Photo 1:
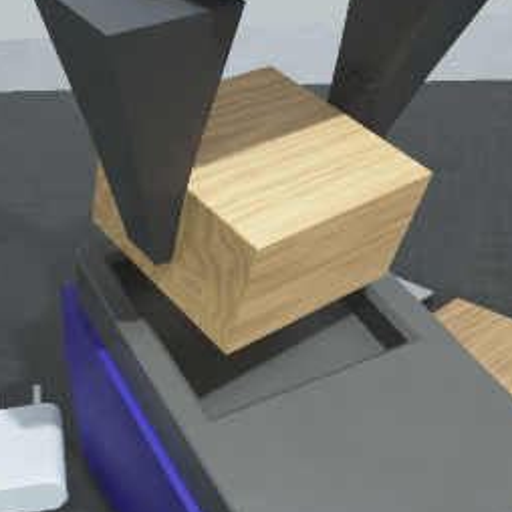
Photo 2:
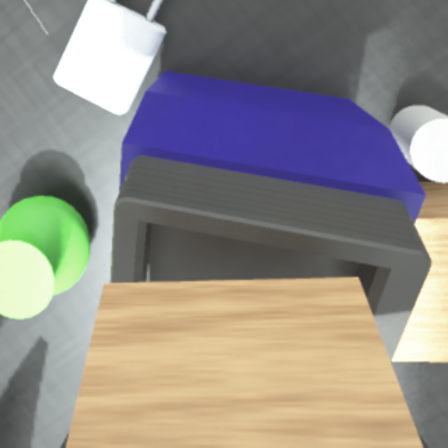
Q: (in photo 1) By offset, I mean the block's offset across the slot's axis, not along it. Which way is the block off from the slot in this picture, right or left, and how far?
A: Left, 6.4 mm
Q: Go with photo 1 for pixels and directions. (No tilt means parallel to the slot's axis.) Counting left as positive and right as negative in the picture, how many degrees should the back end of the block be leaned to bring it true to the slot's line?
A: 4.7°
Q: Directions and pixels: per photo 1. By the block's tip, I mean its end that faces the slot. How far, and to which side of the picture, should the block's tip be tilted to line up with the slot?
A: 4.7° to the right
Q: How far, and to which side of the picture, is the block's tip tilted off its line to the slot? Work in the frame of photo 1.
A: 4.7° to the left
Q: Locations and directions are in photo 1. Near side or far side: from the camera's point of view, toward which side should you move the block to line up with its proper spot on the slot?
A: Near side
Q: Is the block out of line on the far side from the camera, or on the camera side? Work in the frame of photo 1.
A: On the far side from the camera, 3.5 mm.
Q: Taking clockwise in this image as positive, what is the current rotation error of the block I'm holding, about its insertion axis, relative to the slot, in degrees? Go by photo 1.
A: -10.4°
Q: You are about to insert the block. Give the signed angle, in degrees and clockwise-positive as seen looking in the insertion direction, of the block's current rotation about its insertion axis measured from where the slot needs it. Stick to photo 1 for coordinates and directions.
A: -10.4°
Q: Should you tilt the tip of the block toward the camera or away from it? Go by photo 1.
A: away
